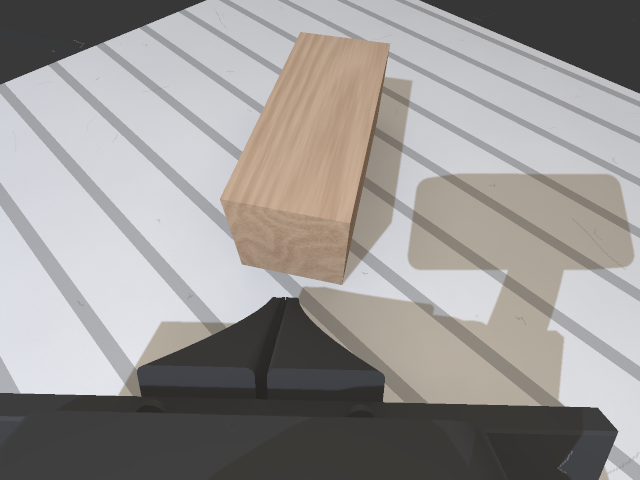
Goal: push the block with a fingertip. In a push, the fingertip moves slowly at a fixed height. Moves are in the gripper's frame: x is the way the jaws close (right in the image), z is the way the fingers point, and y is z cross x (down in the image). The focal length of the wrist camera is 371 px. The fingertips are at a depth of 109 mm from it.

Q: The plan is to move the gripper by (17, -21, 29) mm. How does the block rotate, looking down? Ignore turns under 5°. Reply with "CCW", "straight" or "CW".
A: CCW

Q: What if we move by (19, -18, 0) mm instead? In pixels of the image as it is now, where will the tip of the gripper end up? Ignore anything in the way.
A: (353, 264)
